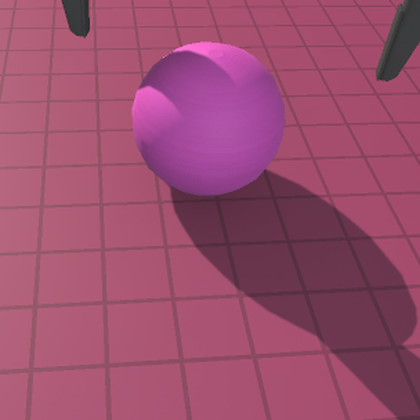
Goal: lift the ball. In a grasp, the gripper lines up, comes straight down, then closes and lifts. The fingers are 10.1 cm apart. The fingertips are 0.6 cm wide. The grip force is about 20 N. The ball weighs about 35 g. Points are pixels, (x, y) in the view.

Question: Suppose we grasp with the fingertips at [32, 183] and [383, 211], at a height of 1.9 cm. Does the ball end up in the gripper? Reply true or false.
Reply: false
